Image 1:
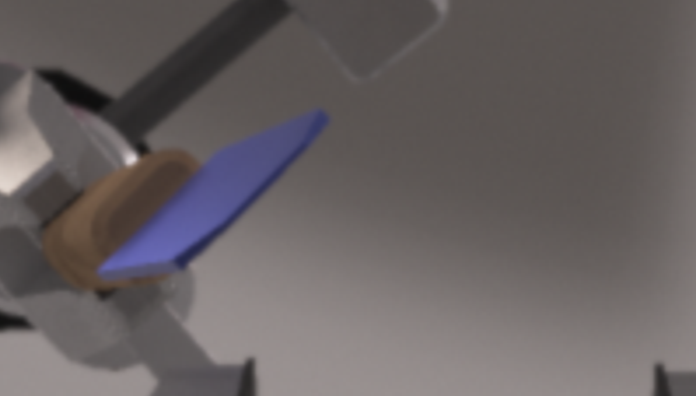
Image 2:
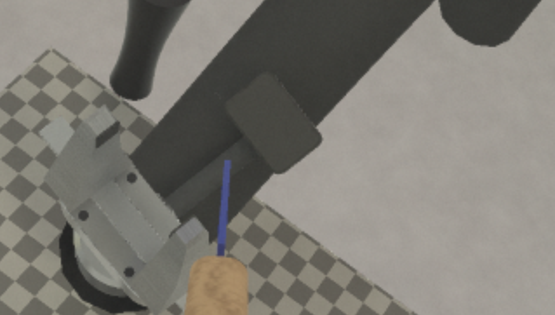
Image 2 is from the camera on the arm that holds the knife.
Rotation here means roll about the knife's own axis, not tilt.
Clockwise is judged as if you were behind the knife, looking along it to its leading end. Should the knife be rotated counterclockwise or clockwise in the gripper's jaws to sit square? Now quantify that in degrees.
Counterclockwise, 4 deg
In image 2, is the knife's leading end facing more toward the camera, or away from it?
Away
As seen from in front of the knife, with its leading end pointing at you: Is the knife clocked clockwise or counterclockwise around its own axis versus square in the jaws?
Counterclockwise
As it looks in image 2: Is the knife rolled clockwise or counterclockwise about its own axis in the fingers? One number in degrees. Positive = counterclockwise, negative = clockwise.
-4
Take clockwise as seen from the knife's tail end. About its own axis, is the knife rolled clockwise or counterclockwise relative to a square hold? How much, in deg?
Clockwise, 4 deg
